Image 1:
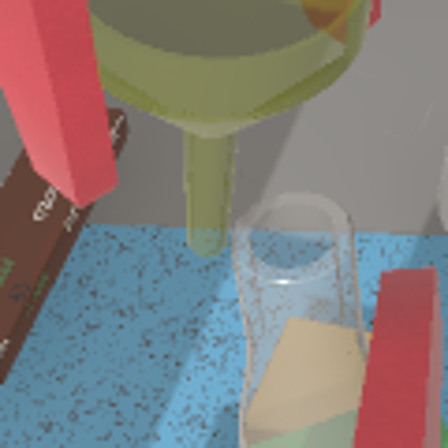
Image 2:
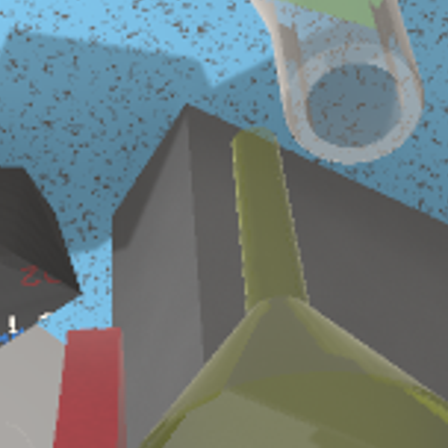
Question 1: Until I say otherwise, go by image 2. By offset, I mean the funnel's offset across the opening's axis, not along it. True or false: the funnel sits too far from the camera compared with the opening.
False

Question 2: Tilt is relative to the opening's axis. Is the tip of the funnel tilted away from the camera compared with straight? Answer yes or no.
no

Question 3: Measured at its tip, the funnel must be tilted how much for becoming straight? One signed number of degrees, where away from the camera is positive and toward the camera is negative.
+11°

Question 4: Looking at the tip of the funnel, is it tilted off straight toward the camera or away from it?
Toward

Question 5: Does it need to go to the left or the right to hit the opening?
right

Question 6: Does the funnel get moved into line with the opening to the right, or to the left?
right

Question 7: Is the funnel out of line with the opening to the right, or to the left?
left
